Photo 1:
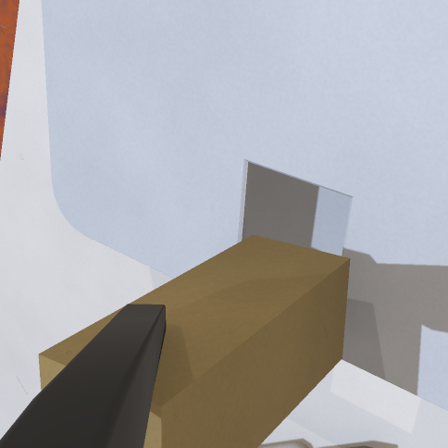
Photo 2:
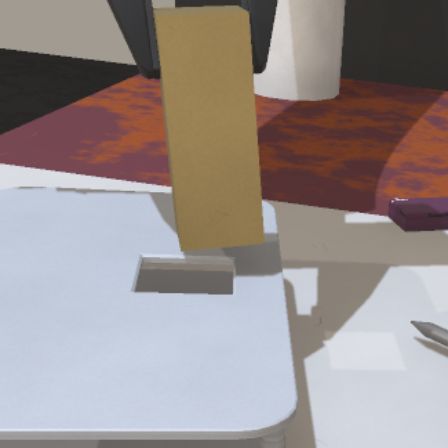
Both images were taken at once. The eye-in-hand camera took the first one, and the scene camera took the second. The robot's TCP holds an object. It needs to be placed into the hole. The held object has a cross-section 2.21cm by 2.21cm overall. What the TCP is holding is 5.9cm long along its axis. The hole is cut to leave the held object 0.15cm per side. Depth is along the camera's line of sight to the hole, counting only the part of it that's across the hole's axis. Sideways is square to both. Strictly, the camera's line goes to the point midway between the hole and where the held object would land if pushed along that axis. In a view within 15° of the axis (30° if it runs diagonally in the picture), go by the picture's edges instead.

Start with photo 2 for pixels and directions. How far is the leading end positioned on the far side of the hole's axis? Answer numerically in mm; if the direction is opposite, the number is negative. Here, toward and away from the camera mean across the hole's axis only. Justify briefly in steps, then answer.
Photo 2: leading end at [218, 235], hole at [186, 273]
Photo 1: leading end at [297, 295], hole at [289, 232]
Let g be the gap along the axis, d the offset away from photo 2's camera, and s the offset to the right in photo 2
s ≈ 8.7 mm
In photo 2 it looks 10.7 mm out along the axis: 0.92 g + 0.39 d - 0.01 s = 10.7
In photo 1 it looks 6.2 mm out along the axis: 0.64 g - 0.52 d + 0.57 s = 6.2
Solving: g = 8.4 mm, d = 7.9 mm
=> 7.9
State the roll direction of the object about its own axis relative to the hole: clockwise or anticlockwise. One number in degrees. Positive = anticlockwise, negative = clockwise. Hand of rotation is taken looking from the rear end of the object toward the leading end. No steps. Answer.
7
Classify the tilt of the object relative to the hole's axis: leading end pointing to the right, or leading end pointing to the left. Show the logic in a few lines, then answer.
Leading end at [218, 235]
50 mm back along its center line: [202, 46]
If it were straight, that would be at [222, 48]
The difference has a component of 20.2 px to the left
At about 4.03 px/mm, that's 20.2 / 4.03 = 5.0 mm
Its rear end leans asin(5.0 / 50) = 6° that way, so its leading end points to the right
=> Right
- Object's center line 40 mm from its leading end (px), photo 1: [180, 385]
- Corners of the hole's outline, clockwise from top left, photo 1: [246, 162], [349, 198], [332, 302], [238, 261]
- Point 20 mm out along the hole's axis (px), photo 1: [235, 269]
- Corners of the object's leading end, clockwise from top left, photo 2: [175, 227], [253, 220], [264, 243], [181, 251]
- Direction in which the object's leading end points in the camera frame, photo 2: [0.01, 0.91, 0.40]
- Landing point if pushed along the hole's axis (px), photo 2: [218, 263]
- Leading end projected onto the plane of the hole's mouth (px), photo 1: [317, 278]
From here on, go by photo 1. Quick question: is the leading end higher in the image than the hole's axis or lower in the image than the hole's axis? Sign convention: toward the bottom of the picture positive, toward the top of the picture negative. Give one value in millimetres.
11.5
